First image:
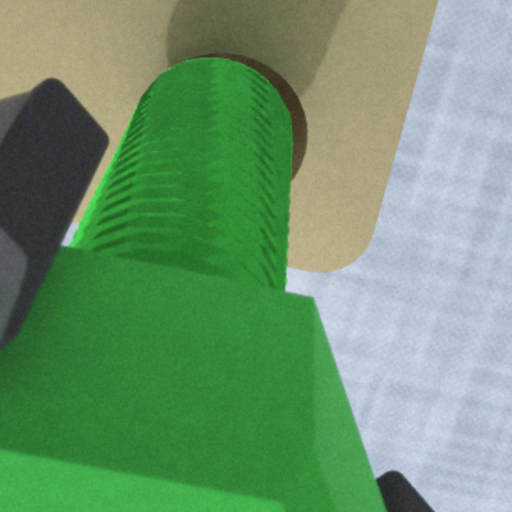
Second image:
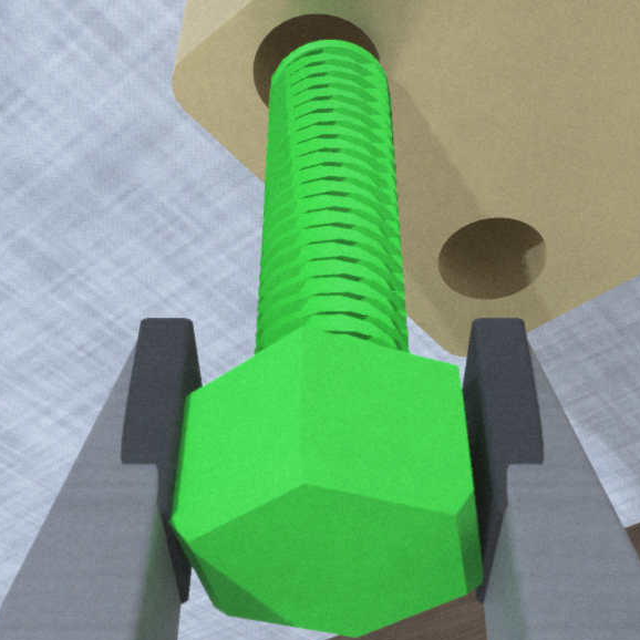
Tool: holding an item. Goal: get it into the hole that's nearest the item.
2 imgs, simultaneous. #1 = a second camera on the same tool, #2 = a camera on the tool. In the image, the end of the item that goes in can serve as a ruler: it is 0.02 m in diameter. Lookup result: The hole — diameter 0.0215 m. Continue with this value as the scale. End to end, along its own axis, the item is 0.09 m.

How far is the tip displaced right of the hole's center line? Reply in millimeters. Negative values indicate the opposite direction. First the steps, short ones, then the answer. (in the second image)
Tip at [330, 91], hole at [317, 74]
Gap along the axis ≈ 4.6 mm
Pushed straight in, it lands at [330, 76]
Its miss has a component of 13.0 px right
Scale that way ≈ 6.0 px/mm
Offset = 13.0 / 6.0 = 2.2 mm
So: 2.2
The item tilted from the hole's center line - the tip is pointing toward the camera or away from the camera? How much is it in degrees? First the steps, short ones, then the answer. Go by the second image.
If it were straight, the item would be seen about 33° from end-on
It's seen about 32° from end-on
Its rear end leans 33 - 32 = 1° toward the camera, so its tip points away from the camera
So: away, 1°
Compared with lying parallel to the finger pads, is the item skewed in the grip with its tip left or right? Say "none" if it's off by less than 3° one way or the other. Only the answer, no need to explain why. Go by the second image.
none
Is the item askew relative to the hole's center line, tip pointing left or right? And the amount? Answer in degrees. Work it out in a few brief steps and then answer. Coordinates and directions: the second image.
Tip at [330, 91]
50 mm back along its center line: [331, 305]
If it were straight, that would be at [329, 305]
The difference has a component of 1.7 px right
At about 7.6 px/mm, that's 1.7 / 7.6 = 0.2 mm
Its rear end leans asin(0.2 / 50) = 0° that way
So: 0°
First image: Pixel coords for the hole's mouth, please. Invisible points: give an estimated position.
[223, 134]
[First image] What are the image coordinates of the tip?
[213, 131]
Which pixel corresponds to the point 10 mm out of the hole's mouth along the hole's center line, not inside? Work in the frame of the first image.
[218, 161]
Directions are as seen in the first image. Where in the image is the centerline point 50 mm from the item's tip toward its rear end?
[165, 323]
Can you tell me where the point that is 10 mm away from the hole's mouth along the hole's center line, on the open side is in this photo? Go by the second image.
[316, 108]
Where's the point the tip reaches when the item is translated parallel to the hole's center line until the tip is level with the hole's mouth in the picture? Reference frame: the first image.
[215, 120]
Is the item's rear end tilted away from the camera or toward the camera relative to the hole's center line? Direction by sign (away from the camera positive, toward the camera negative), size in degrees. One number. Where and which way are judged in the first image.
0
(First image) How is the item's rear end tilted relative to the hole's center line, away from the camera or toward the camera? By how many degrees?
0°
